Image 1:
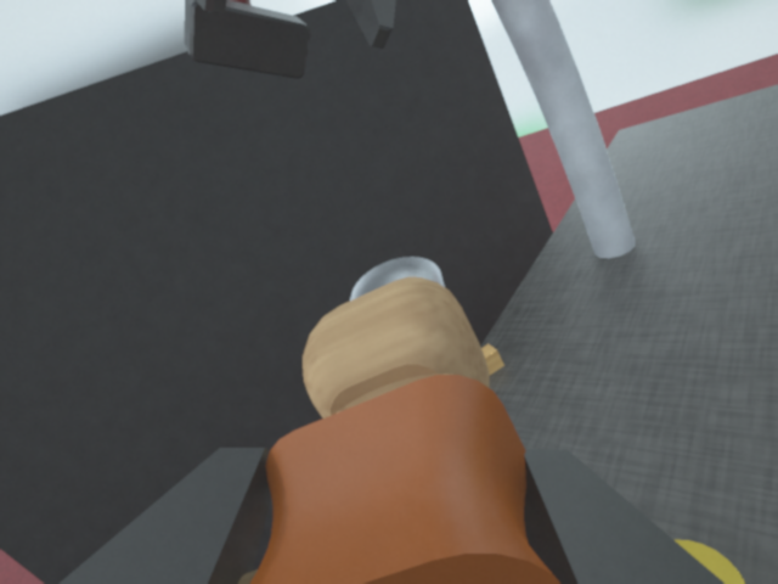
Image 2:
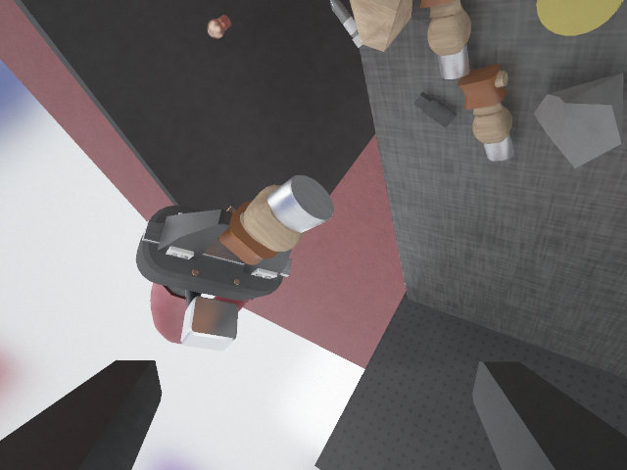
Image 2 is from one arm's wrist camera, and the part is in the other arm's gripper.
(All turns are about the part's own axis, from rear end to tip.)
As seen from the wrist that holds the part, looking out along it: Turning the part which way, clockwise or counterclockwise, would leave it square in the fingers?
clockwise
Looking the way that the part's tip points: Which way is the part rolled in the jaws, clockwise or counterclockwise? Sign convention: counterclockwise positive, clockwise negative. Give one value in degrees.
+26
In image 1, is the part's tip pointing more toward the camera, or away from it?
away
